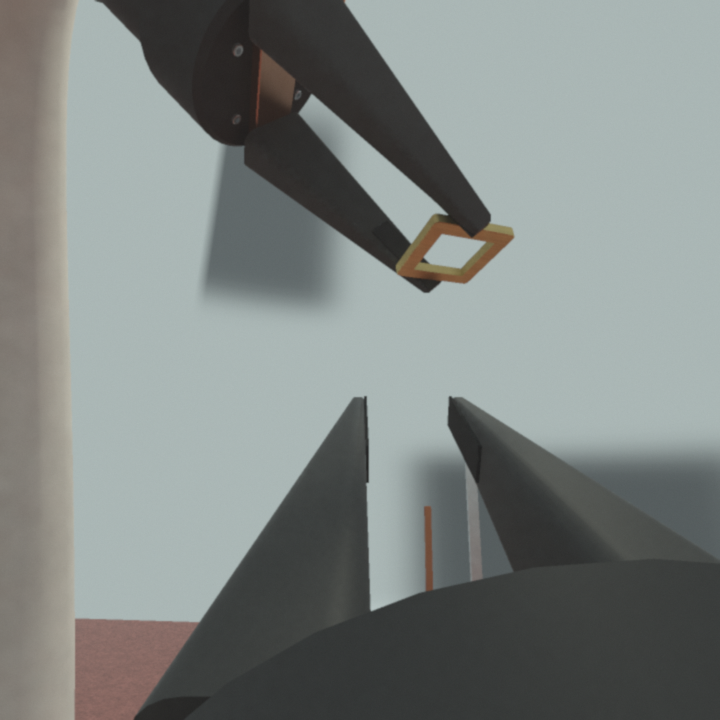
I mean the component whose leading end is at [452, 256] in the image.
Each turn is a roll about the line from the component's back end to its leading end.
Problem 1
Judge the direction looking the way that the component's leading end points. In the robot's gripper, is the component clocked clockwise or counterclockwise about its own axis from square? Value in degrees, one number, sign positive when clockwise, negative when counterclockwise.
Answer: -4

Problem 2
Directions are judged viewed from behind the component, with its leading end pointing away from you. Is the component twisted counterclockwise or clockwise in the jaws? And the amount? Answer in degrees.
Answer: 4° counterclockwise

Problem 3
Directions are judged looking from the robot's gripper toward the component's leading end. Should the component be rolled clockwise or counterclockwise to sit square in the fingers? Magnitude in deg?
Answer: 4° clockwise

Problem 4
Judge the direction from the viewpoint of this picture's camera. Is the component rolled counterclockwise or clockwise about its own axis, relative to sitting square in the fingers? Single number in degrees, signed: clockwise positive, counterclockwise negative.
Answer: 4
